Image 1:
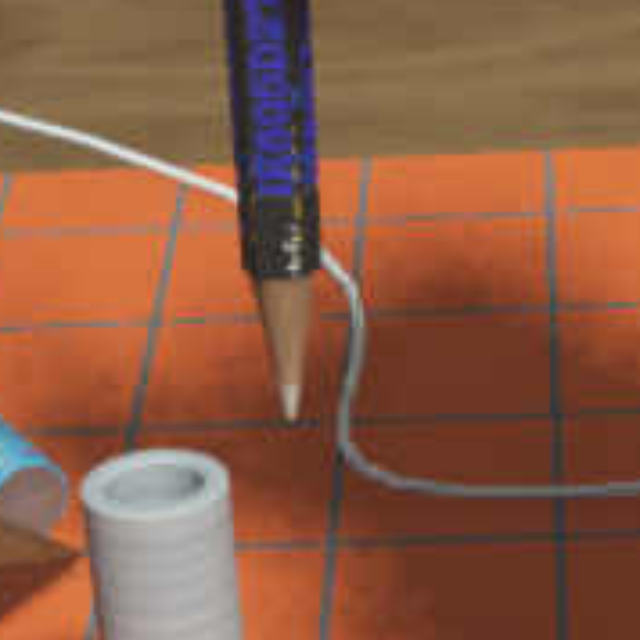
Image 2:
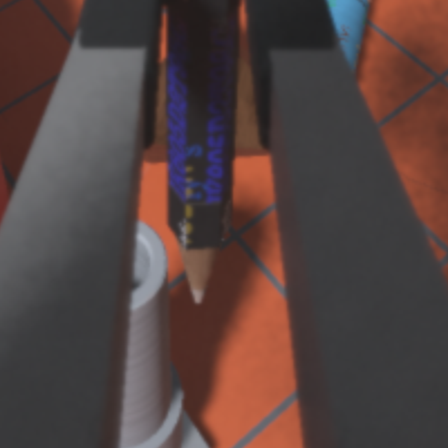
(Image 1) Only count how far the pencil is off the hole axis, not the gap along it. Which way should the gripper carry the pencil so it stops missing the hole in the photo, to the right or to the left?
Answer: It should carry it to the left.
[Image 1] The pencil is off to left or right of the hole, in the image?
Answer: Right
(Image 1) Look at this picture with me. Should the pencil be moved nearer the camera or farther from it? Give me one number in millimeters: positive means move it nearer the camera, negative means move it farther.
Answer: +3.1 mm
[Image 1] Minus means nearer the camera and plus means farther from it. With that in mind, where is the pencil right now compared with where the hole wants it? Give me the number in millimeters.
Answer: +3.1 mm
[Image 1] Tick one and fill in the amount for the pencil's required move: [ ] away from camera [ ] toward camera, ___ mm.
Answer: Toward camera, 3.1 mm
